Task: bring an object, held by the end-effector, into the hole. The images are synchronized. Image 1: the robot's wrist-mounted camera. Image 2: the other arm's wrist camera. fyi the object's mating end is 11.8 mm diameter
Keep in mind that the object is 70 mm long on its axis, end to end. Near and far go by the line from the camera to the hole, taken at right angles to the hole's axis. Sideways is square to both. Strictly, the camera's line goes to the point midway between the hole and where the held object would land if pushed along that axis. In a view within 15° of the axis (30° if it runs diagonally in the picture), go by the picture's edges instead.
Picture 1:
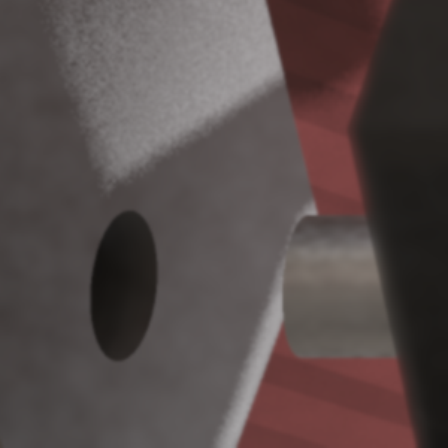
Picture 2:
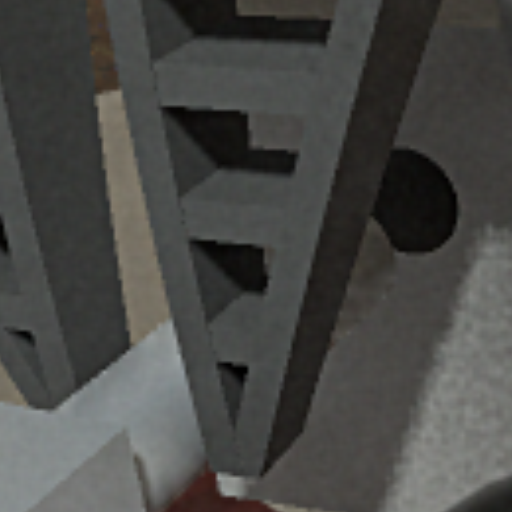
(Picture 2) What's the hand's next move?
It's lined up and straight, so slide it straight in.
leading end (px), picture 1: (305, 285)
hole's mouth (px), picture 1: (125, 285)
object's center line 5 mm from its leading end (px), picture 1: (364, 285)
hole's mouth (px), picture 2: (405, 201)
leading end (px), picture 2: (343, 255)
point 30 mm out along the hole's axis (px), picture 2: (277, 313)
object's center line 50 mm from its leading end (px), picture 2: (69, 496)
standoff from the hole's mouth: 15.6 mm
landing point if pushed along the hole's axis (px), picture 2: (405, 201)
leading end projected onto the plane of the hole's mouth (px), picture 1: (125, 284)
